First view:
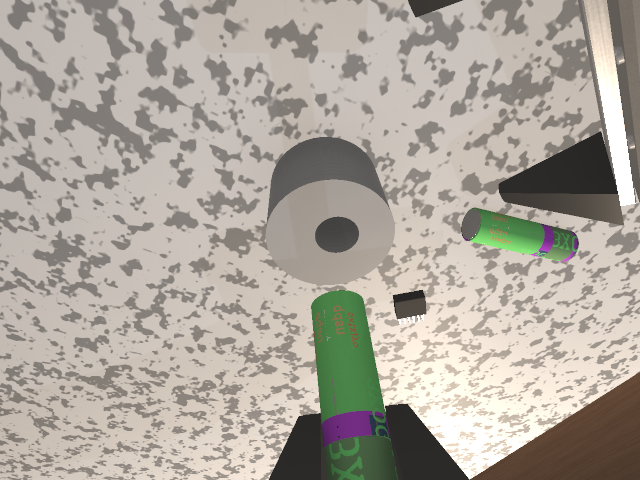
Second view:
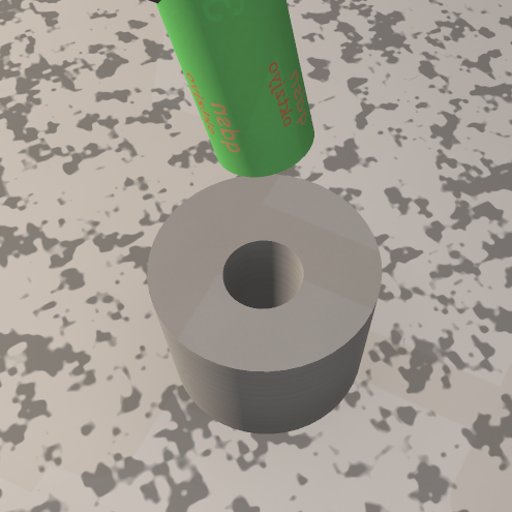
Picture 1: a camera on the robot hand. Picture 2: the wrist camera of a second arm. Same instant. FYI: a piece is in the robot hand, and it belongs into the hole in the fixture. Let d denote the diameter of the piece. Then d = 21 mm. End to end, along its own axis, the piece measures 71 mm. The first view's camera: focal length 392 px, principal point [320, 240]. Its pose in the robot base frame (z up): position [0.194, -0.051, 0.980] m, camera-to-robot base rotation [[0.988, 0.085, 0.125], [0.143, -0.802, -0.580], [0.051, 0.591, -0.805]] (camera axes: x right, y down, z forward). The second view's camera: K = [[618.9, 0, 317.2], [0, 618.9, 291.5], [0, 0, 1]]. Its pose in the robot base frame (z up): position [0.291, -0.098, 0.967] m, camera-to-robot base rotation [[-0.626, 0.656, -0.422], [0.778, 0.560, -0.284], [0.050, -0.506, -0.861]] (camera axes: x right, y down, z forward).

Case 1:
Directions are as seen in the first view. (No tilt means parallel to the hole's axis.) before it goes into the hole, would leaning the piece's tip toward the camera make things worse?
yes

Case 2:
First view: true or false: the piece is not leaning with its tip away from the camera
true

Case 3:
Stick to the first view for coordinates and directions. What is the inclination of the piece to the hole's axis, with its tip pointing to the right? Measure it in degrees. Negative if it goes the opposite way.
-1

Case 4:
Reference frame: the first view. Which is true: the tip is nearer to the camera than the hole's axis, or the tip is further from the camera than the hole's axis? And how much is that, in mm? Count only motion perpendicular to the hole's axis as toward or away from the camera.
Further, 0.2 mm

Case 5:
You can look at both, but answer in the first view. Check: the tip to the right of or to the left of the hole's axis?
Left
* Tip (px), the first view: [337, 304]
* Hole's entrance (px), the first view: [337, 235]
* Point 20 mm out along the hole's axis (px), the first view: [340, 261]
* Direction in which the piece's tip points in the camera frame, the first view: [-0.09, -0.75, 0.65]
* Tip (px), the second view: [265, 142]
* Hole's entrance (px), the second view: [263, 273]
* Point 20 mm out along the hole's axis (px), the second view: [261, 229]
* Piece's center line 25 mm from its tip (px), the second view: [232, 34]
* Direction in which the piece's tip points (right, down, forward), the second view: [0.16, 0.56, 0.81]
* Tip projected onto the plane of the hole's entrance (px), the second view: [268, 262]
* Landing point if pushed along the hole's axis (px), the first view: [329, 236]

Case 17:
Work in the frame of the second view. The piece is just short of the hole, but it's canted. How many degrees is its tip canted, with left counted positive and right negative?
-12°

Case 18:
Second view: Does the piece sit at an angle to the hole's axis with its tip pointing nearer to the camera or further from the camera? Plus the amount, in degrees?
Nearer, 5°

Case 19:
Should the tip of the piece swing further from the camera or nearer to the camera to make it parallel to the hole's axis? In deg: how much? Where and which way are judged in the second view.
Further, 5°
